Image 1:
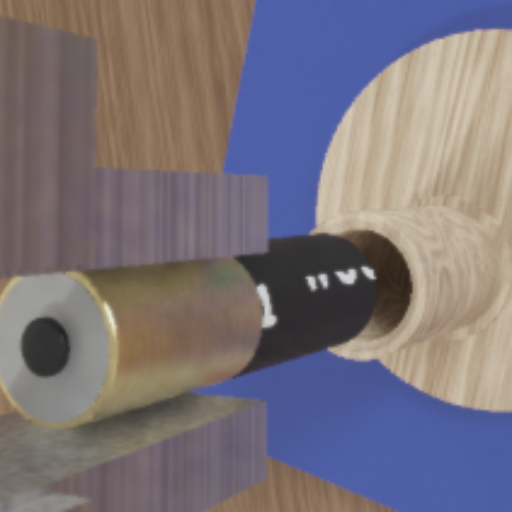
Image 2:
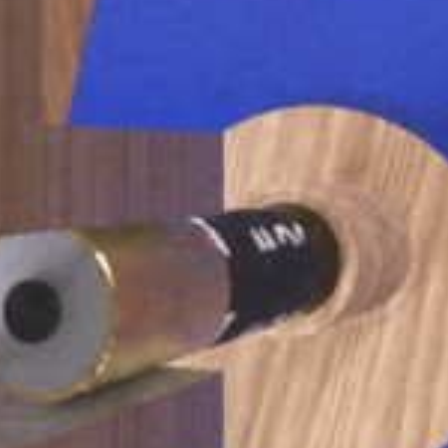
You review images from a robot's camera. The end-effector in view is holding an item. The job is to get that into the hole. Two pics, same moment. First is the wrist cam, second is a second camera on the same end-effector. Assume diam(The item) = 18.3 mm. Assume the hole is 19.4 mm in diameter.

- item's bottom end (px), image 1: (326, 289)
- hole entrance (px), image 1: (355, 285)
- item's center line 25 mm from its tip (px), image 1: (244, 306)
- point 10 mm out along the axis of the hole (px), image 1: (328, 291)
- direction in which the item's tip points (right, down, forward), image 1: [0.50, 0.01, 0.87]
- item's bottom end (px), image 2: (260, 267)
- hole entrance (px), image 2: (282, 260)
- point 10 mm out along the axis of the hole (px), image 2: (260, 264)
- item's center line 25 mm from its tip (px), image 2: (195, 280)
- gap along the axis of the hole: 10.6 mm
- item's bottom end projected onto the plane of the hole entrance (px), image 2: (283, 263)
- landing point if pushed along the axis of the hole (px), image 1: (354, 283)
